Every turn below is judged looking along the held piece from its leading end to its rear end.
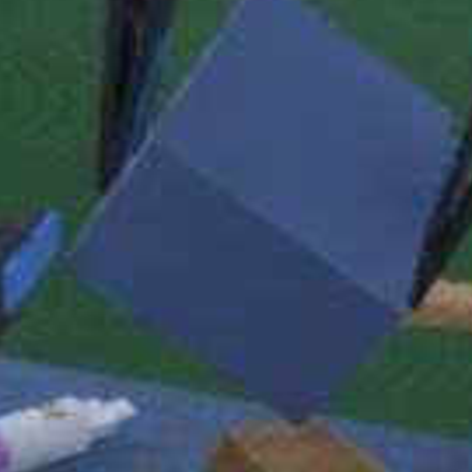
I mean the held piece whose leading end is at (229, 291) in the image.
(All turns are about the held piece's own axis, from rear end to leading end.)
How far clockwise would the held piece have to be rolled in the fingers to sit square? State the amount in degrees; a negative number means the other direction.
-18.5
